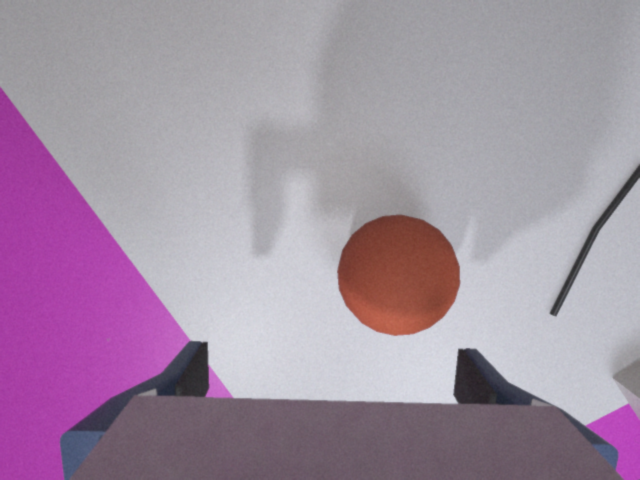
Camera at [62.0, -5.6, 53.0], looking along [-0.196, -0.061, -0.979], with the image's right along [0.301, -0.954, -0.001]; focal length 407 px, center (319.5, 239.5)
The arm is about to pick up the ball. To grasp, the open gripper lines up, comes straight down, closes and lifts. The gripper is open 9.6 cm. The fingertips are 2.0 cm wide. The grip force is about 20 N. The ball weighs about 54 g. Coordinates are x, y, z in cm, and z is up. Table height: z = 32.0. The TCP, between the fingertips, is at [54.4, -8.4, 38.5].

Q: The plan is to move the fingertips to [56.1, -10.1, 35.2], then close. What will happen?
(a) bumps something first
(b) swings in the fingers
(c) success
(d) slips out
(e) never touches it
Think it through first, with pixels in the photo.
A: Open fingertips: [272, 305] and [479, 311]
Their height above the table: 3.2 cm
Way in: clear.
The fingers overlap it by 2.3 cm from their tips.
Width at the pads: 5.2 cm
Once gripped, the pads press on it about 20° from head-on.
Weight: about 54 g
Center of mass: [397, 274], 1.6 cm horizontally from the middle of where it's gripped
The pads can hold that.
Answer: c

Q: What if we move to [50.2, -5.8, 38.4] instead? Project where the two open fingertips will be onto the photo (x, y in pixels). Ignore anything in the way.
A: [121, 435] and [356, 441]

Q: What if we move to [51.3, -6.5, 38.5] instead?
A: [142, 420] and [381, 426]
